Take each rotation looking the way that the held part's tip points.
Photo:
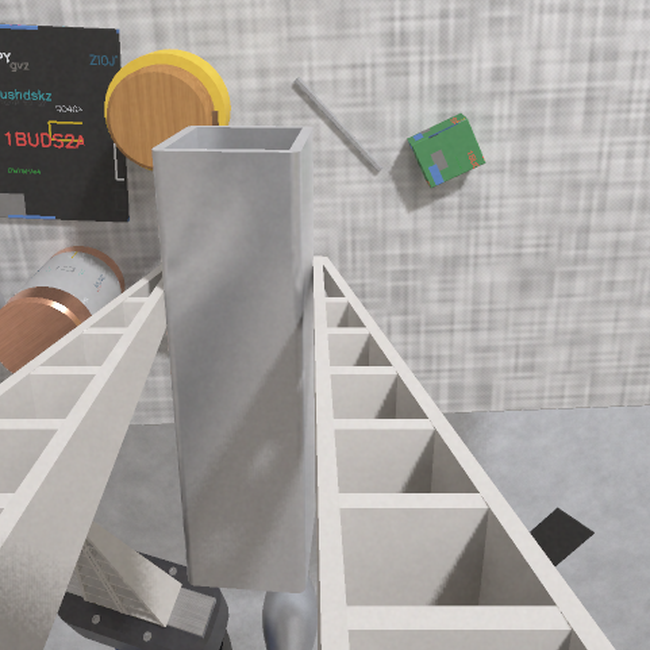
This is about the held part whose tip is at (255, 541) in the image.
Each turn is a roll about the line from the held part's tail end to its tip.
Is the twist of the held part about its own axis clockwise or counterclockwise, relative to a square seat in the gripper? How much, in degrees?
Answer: Clockwise, 5 degrees
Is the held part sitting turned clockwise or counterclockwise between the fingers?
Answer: Clockwise
